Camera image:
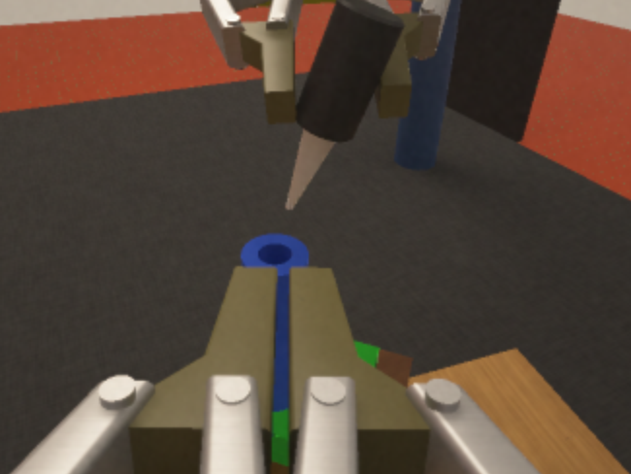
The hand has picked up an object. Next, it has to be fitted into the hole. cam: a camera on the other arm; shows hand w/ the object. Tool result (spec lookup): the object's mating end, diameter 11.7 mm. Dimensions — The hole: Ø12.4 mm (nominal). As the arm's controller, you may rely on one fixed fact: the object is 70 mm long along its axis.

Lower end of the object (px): (289, 208)
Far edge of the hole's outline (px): (275, 243)
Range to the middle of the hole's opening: 18.4 cm
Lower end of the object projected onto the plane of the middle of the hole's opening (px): (288, 254)
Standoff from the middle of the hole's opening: 19.9 mm
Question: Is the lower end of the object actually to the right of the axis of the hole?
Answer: Yes
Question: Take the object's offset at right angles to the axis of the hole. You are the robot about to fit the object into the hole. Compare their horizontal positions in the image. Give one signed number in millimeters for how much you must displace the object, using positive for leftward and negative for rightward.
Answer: +4.7 mm
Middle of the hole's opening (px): (274, 253)
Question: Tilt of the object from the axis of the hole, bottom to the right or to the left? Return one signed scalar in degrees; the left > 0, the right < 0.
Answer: 18
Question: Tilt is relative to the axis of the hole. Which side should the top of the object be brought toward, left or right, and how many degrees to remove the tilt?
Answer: Left, 18°
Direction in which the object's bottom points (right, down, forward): [-0.33, 0.81, 0.48]
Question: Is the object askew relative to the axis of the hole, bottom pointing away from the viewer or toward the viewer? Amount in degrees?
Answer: Away, 1°
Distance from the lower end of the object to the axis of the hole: 4.7 mm
